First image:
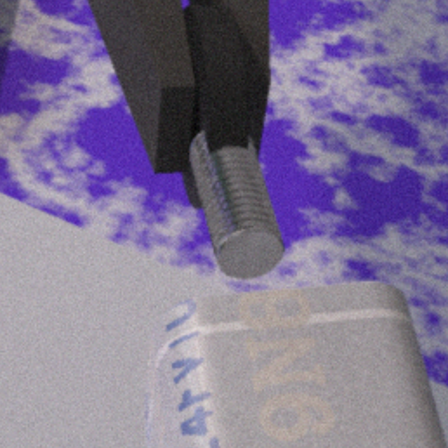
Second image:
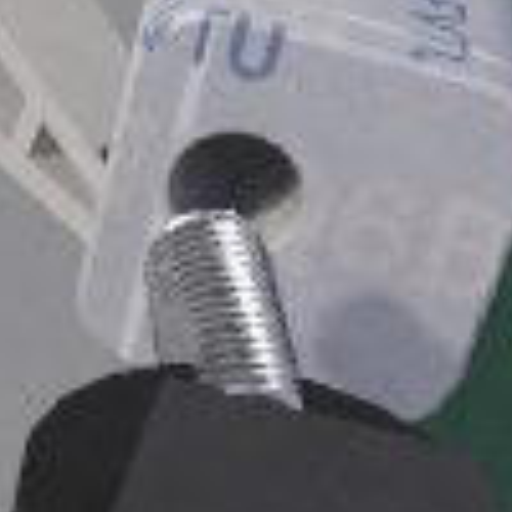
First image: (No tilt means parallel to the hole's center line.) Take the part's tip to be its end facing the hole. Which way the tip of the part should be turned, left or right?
It should be turned to the left.
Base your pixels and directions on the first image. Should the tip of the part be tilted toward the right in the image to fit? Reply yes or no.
no
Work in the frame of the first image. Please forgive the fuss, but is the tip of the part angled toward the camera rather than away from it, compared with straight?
Yes
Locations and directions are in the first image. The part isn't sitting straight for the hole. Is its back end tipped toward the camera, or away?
Away
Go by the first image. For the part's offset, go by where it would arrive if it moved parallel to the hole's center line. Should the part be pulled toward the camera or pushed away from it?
pushed
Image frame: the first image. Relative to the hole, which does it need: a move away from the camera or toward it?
away
